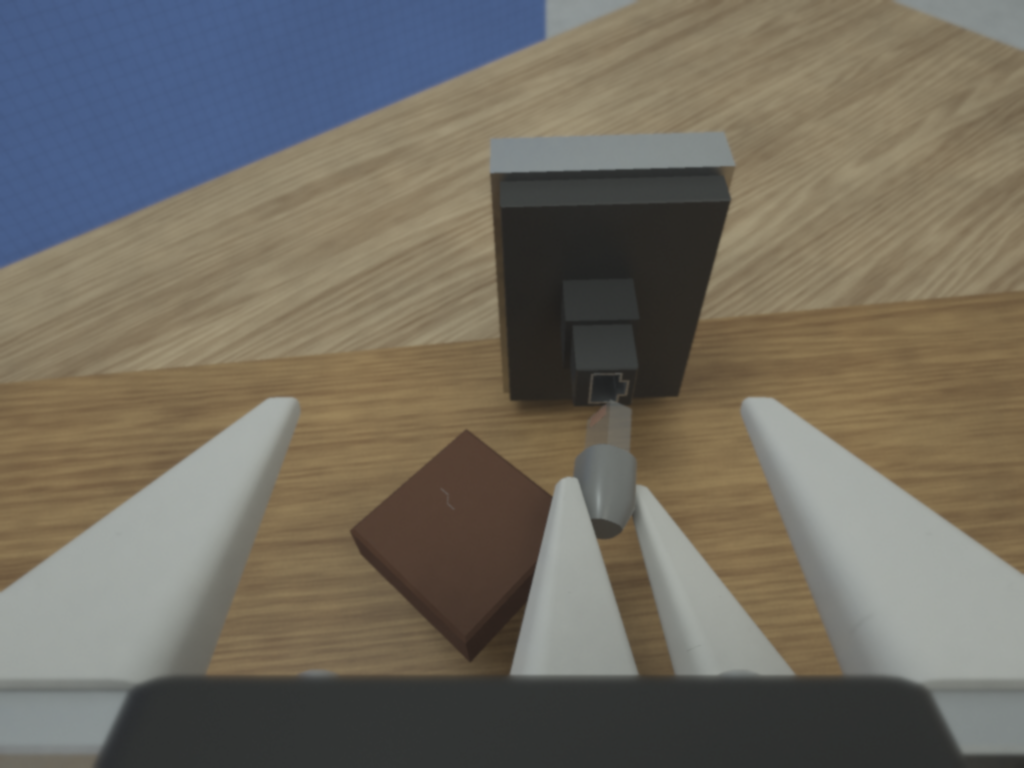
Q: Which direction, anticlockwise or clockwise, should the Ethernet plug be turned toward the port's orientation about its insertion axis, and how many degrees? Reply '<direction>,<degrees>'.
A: anticlockwise,28.2

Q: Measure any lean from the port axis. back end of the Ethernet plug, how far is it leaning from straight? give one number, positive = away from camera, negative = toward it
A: -2.2°

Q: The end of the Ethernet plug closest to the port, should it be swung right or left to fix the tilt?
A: It should be swung left.

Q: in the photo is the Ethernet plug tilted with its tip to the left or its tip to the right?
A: right

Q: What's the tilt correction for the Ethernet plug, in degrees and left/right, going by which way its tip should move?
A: 8.7° left
